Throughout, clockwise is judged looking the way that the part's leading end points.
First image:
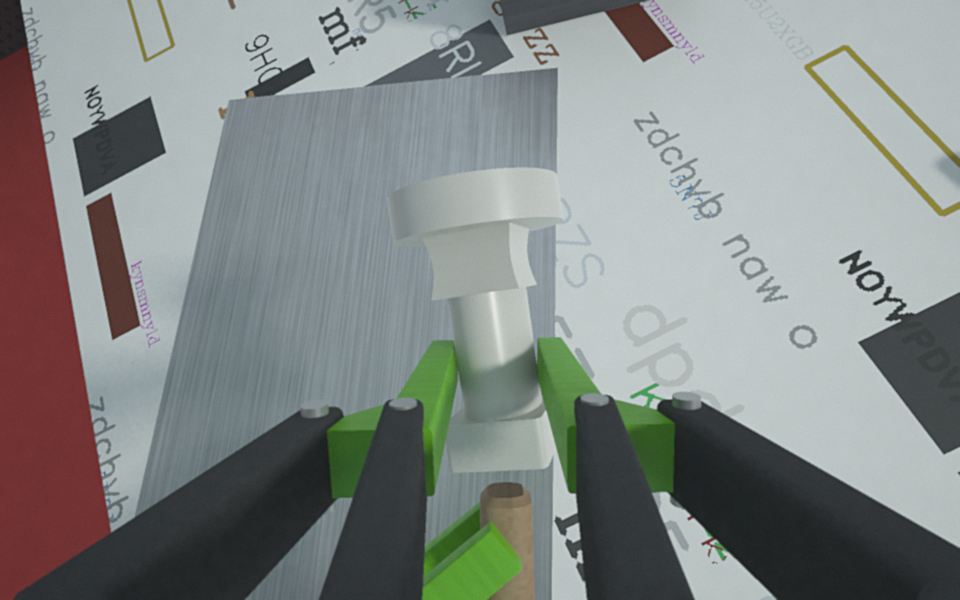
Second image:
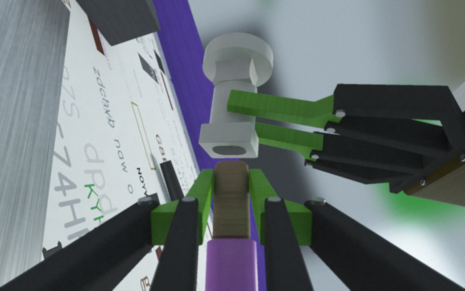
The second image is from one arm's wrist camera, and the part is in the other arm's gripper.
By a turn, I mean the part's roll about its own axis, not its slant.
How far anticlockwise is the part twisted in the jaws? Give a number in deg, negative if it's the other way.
-14
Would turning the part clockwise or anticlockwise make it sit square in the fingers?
Anticlockwise
